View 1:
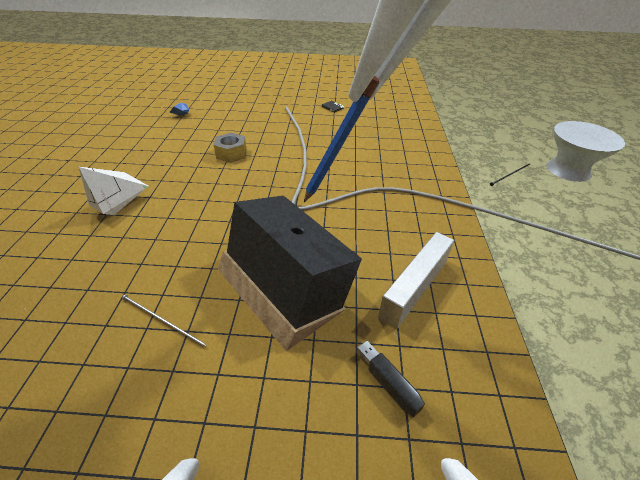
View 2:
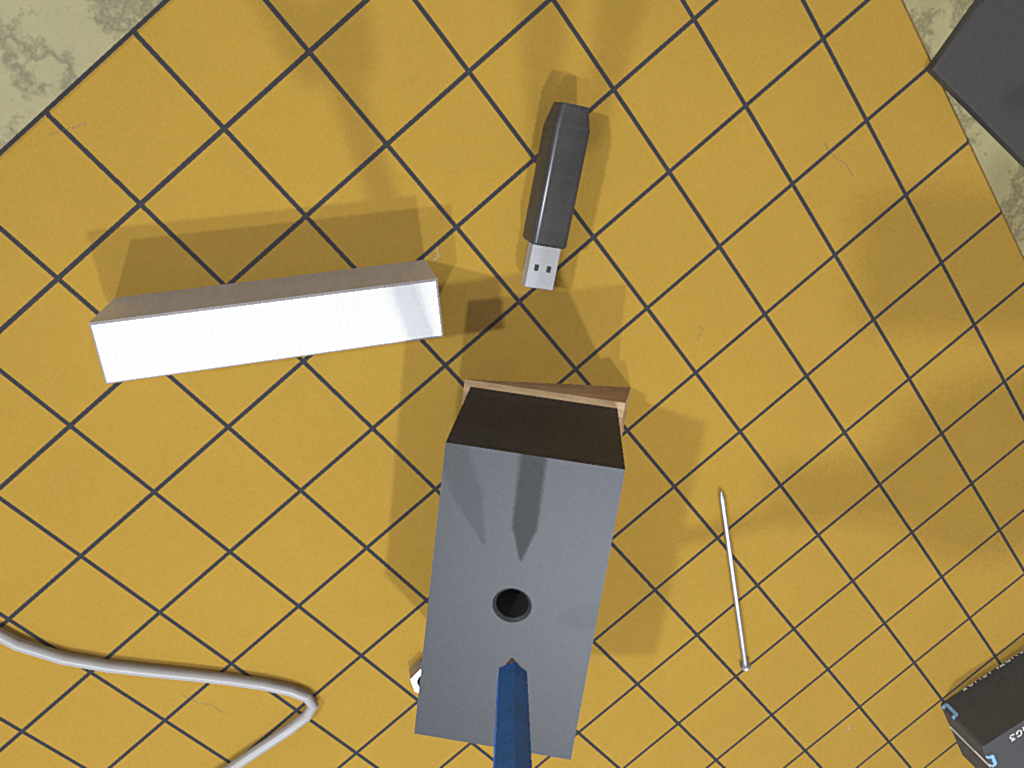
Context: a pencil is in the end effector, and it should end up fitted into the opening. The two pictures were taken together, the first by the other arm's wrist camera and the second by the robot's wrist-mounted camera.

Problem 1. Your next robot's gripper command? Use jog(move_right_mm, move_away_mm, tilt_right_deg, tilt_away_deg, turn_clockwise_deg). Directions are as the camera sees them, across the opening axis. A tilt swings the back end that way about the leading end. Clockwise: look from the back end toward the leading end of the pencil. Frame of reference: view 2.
jog(-1.9, 0.9, -3, 18, 0)
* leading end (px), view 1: (304, 202)
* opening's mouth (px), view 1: (297, 230)
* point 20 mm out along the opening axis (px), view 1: (304, 204)
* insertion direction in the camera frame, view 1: [-0.26, 0.82, 0.51]
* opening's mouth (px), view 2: (511, 605)
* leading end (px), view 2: (512, 659)
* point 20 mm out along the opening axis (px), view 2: (504, 654)
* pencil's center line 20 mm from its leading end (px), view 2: (512, 694)
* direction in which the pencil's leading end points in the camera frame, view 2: [0.00, 0.00, 1.00]
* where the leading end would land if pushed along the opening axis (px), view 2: (519, 603)
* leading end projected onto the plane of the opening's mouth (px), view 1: (296, 231)
